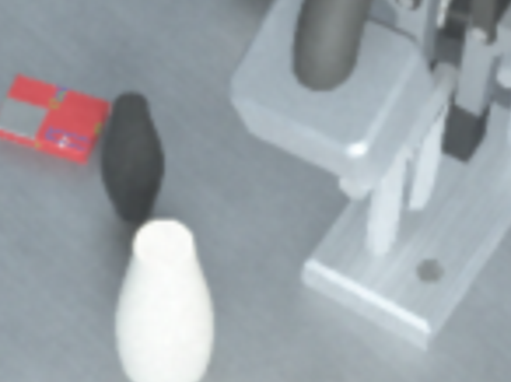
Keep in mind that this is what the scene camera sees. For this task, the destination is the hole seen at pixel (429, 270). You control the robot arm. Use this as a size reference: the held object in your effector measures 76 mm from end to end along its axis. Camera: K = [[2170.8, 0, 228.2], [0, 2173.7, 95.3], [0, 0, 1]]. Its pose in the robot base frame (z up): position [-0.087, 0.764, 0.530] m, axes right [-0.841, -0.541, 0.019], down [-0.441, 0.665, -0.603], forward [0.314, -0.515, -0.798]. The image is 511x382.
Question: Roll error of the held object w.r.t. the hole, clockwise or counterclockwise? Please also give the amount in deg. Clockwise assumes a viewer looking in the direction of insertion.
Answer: Can't tell exactly from this view: probably between 18° clockwise and 16° counterclockwise. A closer look or another angle would help.

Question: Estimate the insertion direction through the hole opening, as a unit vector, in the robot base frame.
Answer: [0.00, 0.00, -1.00]

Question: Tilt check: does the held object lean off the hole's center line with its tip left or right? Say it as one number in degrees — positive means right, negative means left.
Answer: -2

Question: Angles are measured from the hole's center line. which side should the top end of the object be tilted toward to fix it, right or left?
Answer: left

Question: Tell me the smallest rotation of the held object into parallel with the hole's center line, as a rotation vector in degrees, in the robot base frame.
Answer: [6, 5, 0]

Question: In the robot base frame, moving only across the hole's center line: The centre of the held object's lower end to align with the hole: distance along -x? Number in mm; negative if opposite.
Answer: 15.3

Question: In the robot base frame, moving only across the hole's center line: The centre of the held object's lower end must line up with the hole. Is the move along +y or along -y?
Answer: +y

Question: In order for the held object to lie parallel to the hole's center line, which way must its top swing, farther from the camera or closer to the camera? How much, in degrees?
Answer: farther, 7°

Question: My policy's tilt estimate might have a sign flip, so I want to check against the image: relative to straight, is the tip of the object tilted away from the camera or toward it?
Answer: The tip is tilted away from the camera.

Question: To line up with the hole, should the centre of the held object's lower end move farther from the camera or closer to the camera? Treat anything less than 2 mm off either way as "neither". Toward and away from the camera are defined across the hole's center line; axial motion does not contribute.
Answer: closer

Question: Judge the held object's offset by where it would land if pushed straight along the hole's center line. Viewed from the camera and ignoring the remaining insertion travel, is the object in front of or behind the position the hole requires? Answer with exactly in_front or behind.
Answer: behind

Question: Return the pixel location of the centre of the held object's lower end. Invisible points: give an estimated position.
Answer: (414, 198)

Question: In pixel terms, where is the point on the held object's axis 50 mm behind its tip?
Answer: (433, 121)

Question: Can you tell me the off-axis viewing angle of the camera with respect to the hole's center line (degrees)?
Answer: 33°

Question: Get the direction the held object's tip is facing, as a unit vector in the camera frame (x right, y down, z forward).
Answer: [-0.03, 0.50, 0.87]

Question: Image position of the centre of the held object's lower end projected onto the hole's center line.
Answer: (431, 257)
